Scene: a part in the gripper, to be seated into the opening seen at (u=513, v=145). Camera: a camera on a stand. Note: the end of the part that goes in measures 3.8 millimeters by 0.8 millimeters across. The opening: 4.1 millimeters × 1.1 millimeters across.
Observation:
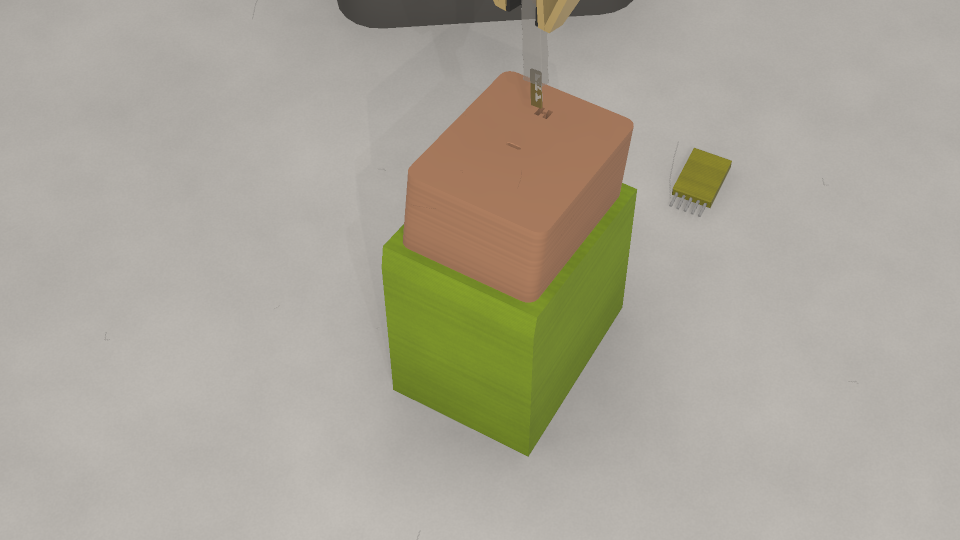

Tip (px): (536, 106)
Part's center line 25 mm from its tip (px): (534, 20)
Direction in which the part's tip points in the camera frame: [0.04, 0.82, 0.57]
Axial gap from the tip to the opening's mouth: 7.2 mm
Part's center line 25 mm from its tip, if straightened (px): (548, 28)
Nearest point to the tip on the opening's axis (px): (516, 124)
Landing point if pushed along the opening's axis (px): (533, 127)
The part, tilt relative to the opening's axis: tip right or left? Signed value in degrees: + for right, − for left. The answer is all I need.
9
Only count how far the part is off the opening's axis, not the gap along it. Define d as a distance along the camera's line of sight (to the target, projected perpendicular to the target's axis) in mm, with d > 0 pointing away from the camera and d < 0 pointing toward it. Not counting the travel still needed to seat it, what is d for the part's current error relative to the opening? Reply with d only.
8.9
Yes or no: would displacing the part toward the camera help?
Yes
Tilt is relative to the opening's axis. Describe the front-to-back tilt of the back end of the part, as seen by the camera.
Leaning away from the camera
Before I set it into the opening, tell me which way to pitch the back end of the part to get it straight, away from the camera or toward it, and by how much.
Toward the camera by 9°
